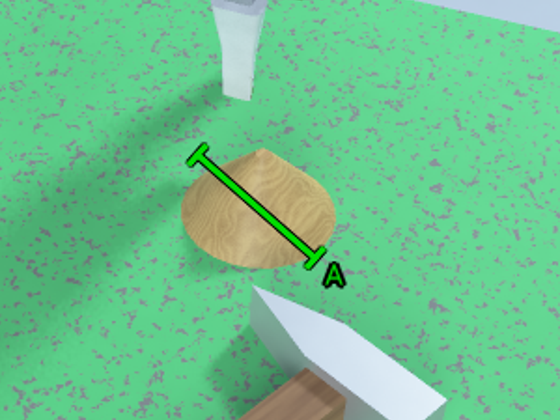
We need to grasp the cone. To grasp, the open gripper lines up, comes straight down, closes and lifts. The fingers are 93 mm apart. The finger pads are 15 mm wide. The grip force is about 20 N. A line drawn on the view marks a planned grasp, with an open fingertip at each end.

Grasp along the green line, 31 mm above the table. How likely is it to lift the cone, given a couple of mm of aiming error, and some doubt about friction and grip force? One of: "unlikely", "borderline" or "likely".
unlikely
